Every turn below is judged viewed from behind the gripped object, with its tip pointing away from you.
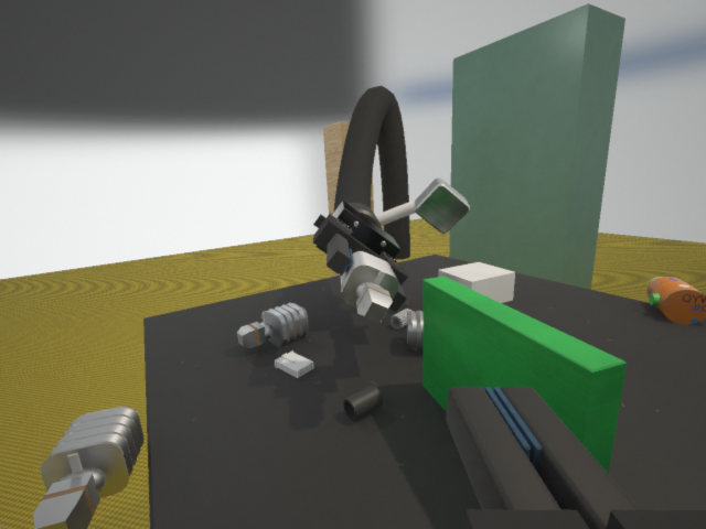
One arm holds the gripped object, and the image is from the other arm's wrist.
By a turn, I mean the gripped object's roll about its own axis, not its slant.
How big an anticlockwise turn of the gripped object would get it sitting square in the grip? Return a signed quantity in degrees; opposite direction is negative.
11
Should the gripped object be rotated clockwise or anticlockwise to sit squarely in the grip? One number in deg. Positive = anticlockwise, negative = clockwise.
11
